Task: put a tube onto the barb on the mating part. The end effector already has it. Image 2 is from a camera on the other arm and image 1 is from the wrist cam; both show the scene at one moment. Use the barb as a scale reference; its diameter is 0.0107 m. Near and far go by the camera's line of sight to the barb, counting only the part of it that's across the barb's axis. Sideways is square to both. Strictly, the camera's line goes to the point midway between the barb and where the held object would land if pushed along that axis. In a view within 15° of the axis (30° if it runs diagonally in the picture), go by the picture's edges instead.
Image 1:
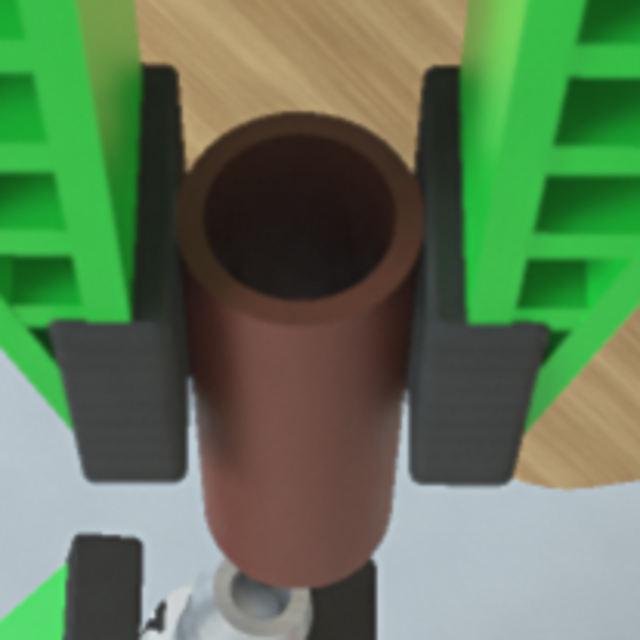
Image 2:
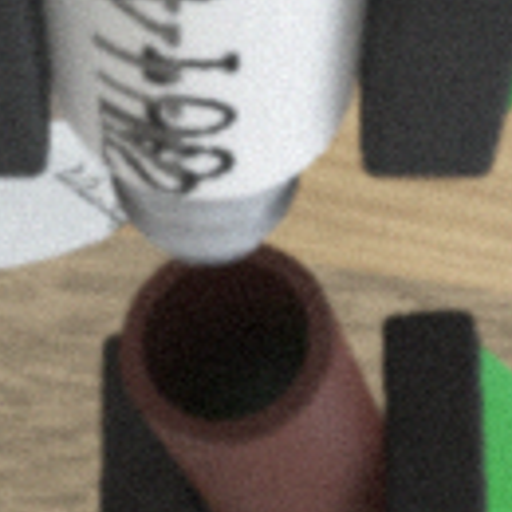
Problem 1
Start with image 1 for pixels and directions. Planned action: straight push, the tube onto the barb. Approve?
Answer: No. Tilt the tube's tail end 10° right and 5° farther from the camera, pivoting on its leading end. Move the tube 0.8 mm right and 1.4 mm farther from the camera. Then slide it straight on.
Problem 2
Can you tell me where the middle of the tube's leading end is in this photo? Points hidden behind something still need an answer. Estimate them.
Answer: (298, 501)
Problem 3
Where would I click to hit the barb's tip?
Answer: (260, 590)
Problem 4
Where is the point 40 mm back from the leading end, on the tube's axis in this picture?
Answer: (299, 232)
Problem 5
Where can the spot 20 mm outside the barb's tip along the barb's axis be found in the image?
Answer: (311, 500)
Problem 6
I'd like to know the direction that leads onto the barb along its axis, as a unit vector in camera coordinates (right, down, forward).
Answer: [-0.21, 0.41, 0.89]
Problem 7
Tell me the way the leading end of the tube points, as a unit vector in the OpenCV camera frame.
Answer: [0.00, 0.41, 0.91]
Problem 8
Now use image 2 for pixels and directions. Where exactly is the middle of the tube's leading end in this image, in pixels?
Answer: (225, 339)
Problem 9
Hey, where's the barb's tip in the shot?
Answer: (204, 196)
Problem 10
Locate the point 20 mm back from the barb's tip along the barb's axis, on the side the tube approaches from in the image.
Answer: (204, 318)
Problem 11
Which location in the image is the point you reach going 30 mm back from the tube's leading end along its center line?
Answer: (304, 475)
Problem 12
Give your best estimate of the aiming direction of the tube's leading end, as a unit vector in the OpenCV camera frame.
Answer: [-0.20, -0.41, -0.89]
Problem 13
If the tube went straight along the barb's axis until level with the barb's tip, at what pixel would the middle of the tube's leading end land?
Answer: (228, 210)
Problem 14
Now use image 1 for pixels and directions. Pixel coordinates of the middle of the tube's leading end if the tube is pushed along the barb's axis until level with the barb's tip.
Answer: (245, 599)
